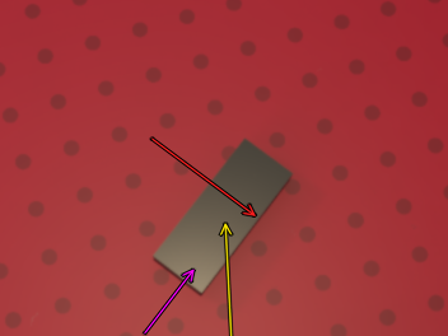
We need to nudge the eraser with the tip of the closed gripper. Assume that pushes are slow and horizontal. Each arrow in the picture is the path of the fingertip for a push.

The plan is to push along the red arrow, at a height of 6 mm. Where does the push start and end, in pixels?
From (152, 138) to (254, 215)

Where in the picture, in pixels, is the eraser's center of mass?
(222, 217)

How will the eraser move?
It slides, and turns clockwise by about 40° (seen from above).
